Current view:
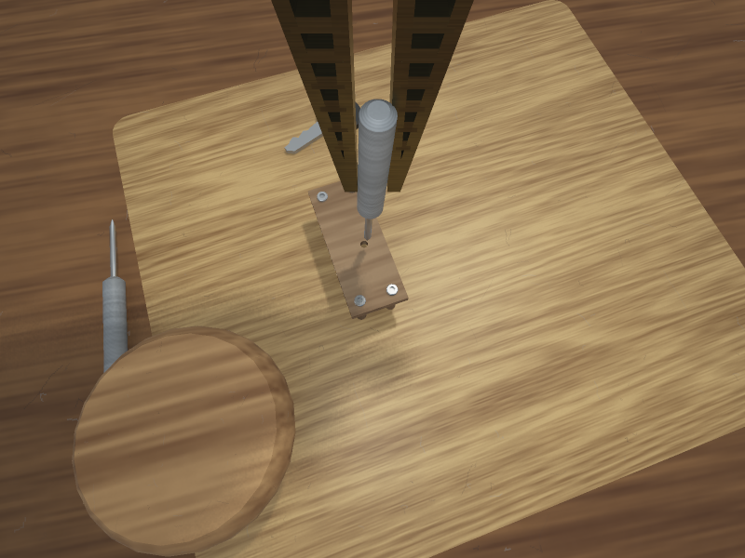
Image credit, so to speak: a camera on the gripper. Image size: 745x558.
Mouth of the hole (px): (364, 244)
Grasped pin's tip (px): (367, 240)
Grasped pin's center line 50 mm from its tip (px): (371, 186)
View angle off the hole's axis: 24°
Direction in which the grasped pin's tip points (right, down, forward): [-0.04, 0.27, 0.96]
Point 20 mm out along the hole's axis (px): (363, 224)
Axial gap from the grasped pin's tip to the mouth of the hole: 6.3 mm
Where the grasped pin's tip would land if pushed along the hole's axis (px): (367, 246)
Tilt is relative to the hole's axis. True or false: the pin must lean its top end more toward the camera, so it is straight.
False
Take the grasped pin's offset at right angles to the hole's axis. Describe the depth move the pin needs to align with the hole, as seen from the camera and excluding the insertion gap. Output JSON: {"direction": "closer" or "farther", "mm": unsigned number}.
{"direction": "farther", "mm": 1.0}
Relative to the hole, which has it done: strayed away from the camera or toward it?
toward
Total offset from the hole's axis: 1.7 mm
